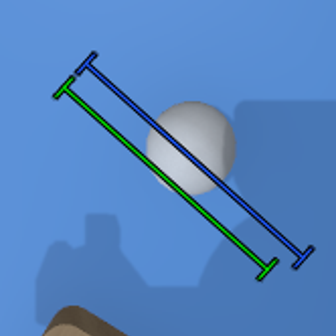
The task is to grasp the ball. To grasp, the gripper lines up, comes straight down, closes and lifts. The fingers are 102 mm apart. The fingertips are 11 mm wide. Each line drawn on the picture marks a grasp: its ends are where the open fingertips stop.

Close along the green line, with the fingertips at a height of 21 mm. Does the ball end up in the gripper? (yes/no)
no
